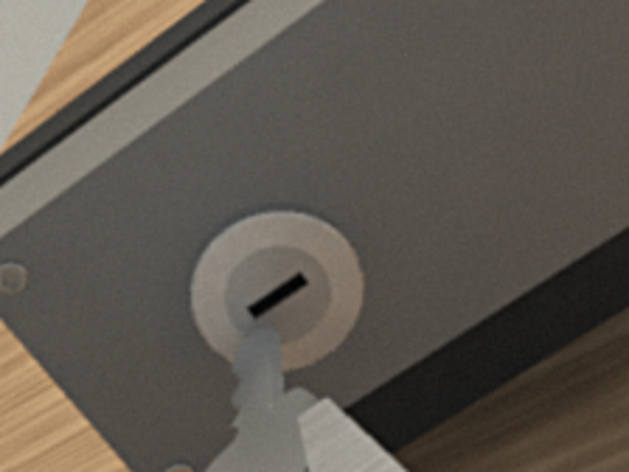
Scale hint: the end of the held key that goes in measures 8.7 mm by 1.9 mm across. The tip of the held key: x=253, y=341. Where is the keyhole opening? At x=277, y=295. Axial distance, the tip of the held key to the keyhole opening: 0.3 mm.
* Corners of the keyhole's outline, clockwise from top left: x=245, y=307, x=300, y=270, x=309, y=283, x=255, y=320
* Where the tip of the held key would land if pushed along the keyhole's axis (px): x=253, y=340
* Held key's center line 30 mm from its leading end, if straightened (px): x=278, y=443
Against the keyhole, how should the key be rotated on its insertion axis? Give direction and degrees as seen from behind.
Clockwise 14°
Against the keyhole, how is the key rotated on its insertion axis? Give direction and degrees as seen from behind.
Anticlockwise 14°
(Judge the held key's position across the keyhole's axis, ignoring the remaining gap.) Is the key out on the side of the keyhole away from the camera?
Yes
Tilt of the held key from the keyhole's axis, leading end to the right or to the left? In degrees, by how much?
Right, 6°
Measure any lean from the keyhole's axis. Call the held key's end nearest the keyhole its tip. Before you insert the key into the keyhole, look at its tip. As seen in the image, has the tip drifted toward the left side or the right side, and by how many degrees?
The right side, 6 degrees
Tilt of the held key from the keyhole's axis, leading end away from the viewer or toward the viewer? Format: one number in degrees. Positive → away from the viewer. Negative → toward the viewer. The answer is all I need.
-3
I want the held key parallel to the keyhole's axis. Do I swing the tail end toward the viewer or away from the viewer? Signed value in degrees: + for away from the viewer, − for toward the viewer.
-3
